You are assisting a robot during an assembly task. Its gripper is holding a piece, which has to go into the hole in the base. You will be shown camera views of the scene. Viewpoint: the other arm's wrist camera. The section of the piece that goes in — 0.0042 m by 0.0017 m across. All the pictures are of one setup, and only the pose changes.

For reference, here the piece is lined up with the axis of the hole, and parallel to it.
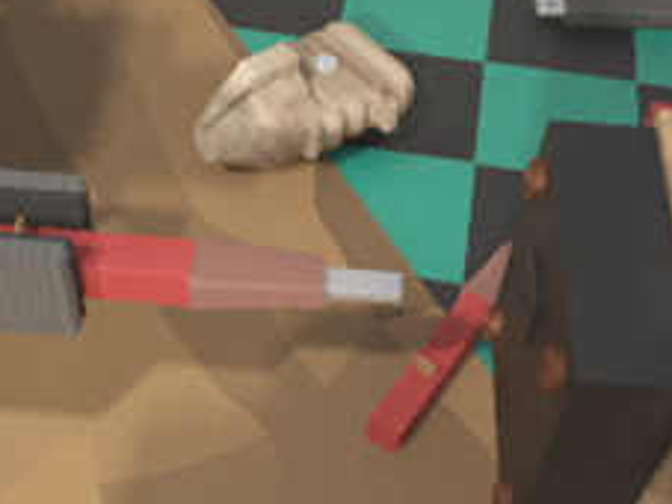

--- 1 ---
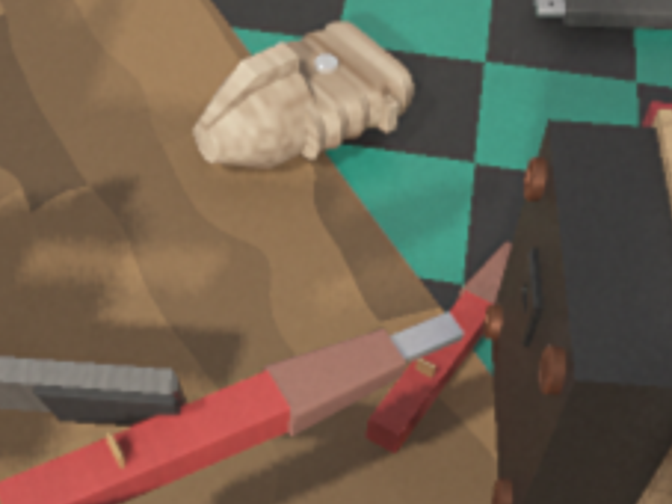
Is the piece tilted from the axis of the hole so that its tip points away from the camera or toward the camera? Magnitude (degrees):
21.4 degrees away
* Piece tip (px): (455, 326)
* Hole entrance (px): (524, 297)

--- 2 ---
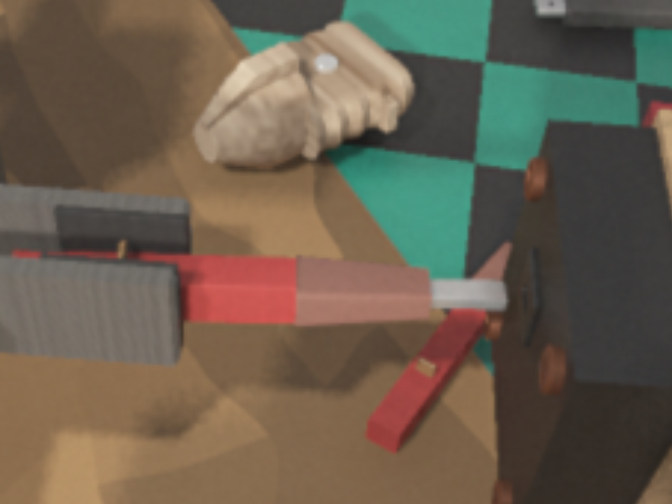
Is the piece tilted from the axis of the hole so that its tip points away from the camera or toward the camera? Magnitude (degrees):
2.1 degrees away
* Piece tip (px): (504, 295)
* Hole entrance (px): (524, 297)

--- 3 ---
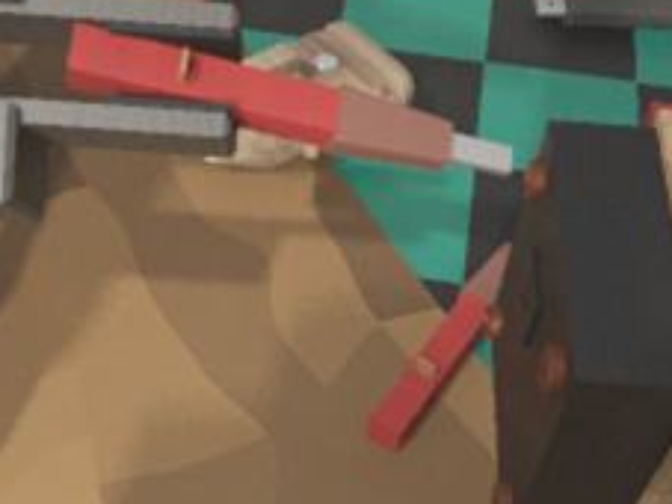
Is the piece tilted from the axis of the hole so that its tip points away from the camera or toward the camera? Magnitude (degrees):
12.6 degrees away
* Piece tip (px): (509, 162)
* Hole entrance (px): (524, 297)

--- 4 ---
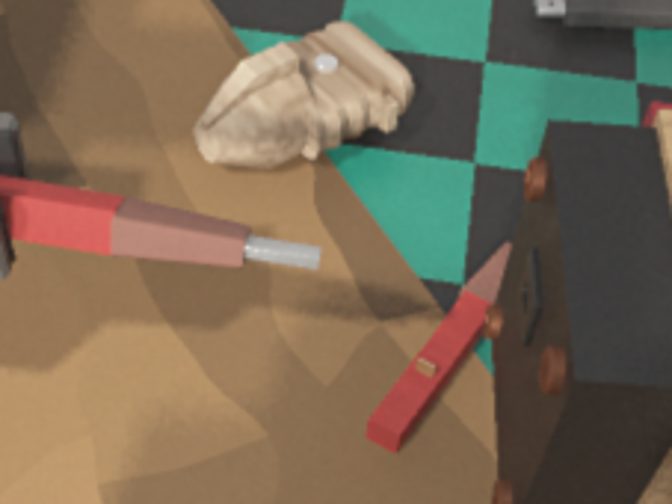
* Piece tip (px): (319, 258)
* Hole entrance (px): (524, 297)

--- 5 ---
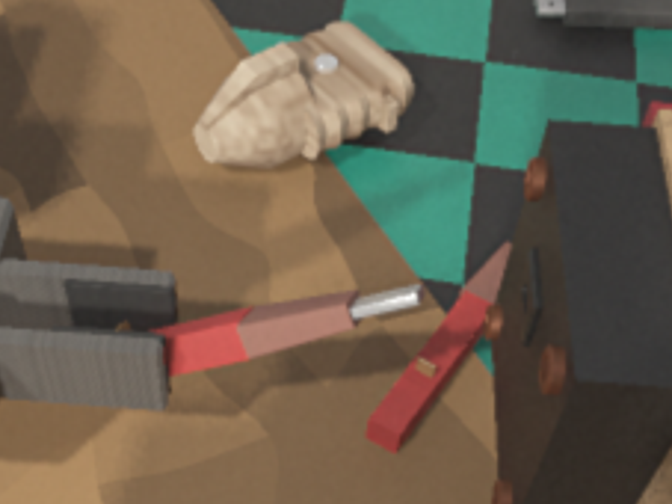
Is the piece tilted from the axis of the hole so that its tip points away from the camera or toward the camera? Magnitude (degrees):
25.3 degrees toward
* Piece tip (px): (420, 293)
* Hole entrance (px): (524, 297)

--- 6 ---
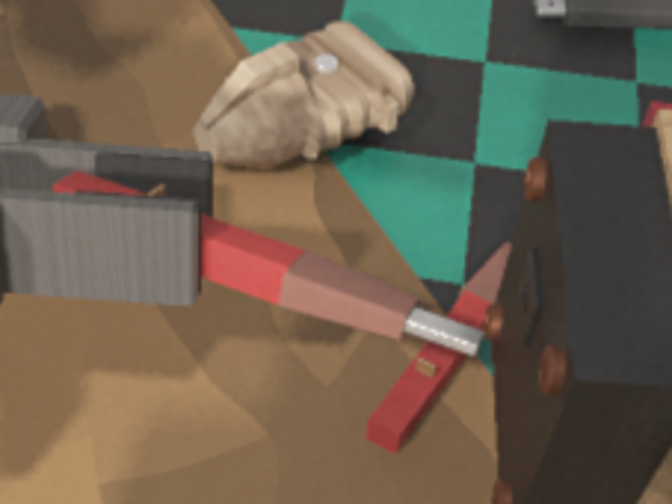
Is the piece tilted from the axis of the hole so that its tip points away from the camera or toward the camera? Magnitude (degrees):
14.1 degrees toward
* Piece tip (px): (479, 343)
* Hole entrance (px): (524, 297)

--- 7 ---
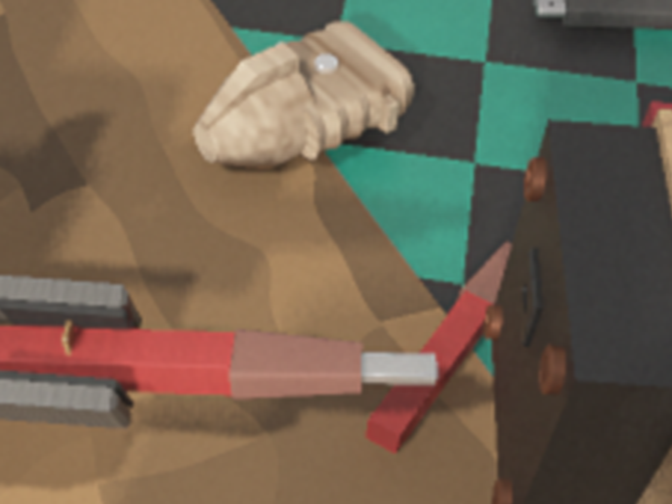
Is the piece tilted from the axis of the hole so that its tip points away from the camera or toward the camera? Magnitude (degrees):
3.4 degrees toward
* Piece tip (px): (435, 369)
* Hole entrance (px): (524, 297)
